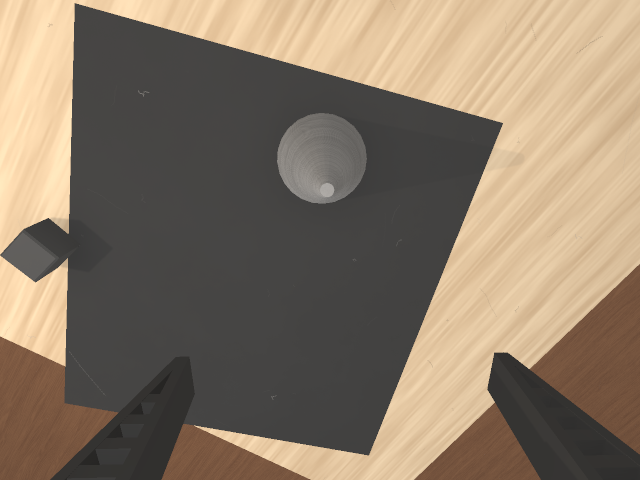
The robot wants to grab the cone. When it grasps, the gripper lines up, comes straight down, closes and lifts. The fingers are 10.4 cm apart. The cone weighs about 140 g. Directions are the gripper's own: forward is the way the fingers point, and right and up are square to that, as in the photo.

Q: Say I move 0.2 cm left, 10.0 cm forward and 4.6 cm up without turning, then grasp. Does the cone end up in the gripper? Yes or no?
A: Yes
